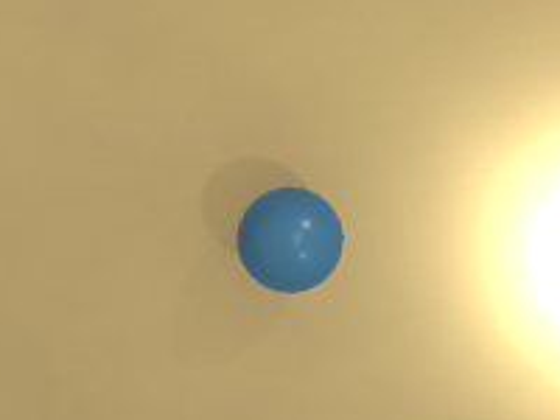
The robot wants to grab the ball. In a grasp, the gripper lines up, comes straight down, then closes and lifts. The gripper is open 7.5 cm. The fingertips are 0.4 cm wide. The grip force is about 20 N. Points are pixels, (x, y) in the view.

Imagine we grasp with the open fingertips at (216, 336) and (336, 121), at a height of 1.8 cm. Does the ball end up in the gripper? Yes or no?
Yes
